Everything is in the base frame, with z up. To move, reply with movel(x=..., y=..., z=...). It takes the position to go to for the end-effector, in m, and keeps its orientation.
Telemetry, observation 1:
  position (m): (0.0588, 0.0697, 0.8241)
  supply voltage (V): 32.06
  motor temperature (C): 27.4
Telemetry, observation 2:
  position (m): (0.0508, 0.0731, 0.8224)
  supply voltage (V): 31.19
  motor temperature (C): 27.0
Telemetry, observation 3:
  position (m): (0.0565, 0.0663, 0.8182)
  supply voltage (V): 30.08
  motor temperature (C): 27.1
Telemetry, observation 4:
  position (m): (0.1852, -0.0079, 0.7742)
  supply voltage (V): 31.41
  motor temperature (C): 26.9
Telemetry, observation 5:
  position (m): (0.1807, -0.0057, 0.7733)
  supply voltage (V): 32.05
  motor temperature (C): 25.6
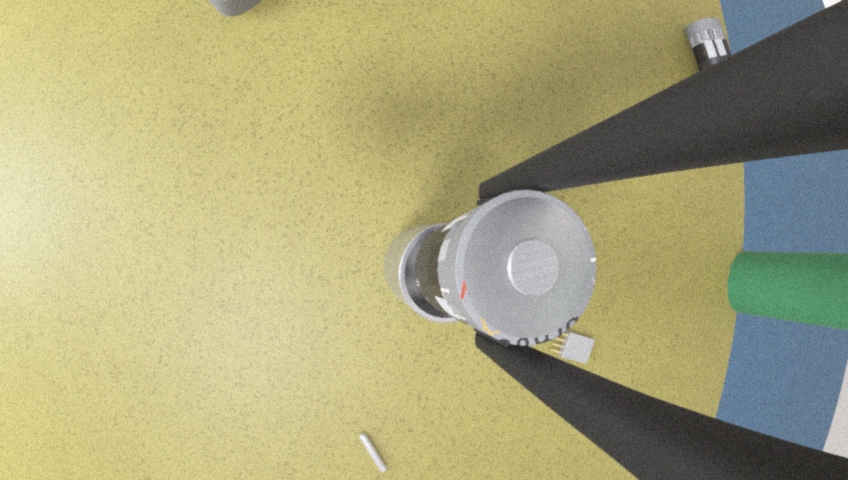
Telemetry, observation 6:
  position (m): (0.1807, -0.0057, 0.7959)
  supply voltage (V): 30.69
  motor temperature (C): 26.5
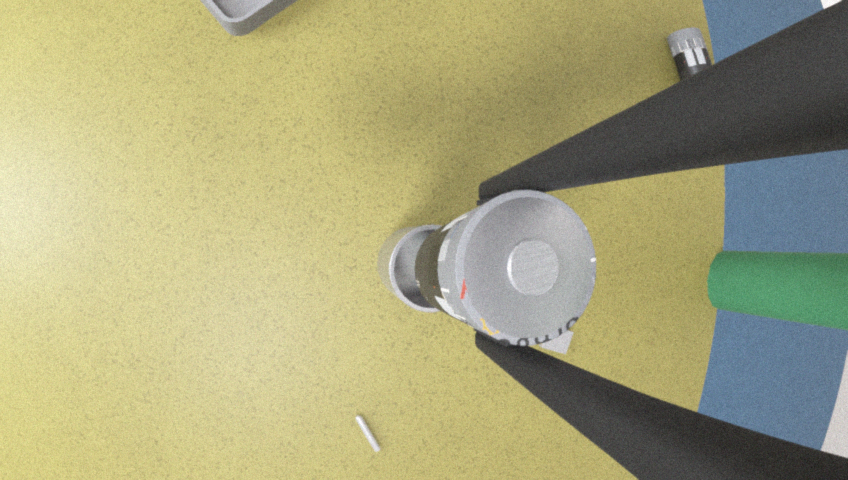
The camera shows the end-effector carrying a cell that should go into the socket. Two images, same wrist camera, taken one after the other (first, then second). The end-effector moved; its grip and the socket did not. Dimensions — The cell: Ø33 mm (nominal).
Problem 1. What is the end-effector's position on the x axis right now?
0.1807
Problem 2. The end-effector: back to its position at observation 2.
movel(x=0.0508, y=0.0731, z=0.8224)
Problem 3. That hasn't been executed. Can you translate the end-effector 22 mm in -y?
movel(x=0.1807, y=-0.0277, z=0.7959)
